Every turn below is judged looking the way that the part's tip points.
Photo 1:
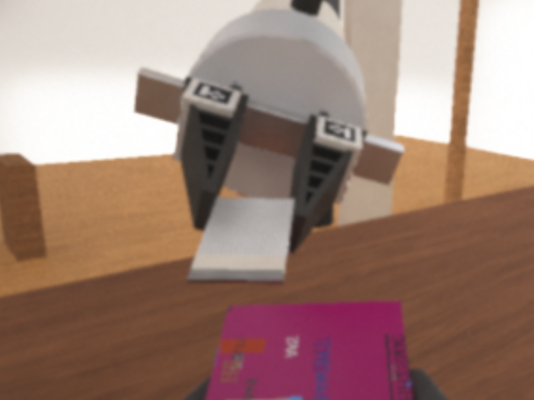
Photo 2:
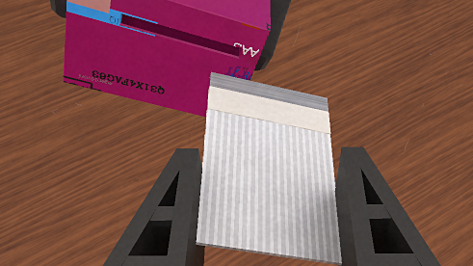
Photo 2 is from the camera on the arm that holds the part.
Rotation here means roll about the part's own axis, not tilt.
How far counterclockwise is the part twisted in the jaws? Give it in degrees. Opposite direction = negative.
-16

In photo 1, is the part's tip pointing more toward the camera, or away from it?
toward
